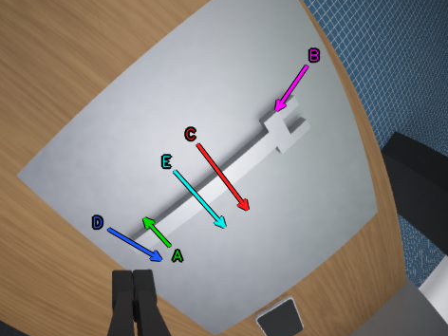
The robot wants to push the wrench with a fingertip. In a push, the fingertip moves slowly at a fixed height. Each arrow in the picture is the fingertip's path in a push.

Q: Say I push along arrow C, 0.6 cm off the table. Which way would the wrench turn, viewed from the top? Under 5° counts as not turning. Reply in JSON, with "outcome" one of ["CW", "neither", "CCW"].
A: {"outcome": "CCW"}
